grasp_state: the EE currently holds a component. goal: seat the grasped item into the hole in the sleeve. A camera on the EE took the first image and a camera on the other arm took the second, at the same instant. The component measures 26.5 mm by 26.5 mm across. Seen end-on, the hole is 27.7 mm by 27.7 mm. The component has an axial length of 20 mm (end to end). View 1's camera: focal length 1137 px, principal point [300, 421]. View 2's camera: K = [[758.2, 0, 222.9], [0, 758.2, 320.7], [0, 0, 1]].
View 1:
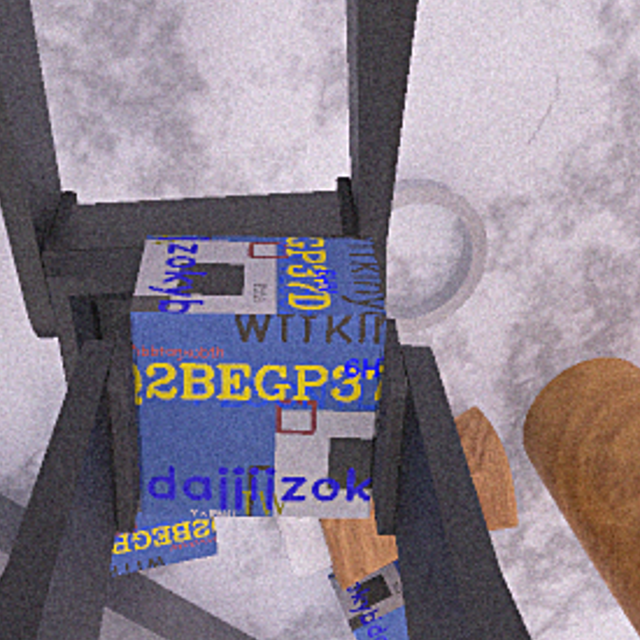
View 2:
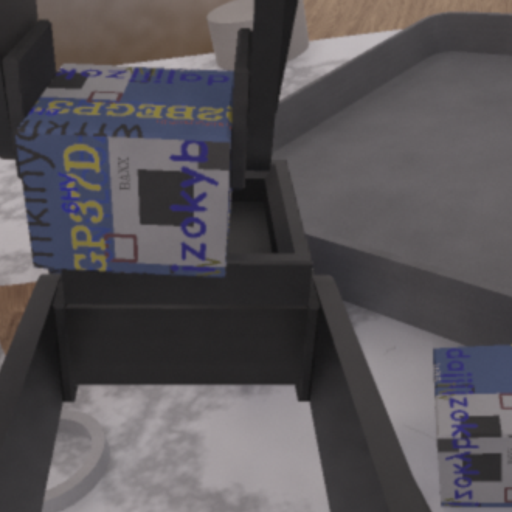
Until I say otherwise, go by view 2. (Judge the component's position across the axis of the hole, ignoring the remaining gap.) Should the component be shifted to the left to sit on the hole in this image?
No
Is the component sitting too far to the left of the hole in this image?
Yes
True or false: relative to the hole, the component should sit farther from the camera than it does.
True
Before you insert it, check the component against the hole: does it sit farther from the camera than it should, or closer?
Closer
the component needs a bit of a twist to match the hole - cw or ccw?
ccw
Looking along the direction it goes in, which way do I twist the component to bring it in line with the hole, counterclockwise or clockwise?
Twist it 5° counterclockwise.
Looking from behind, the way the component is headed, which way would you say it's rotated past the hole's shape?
Clockwise.
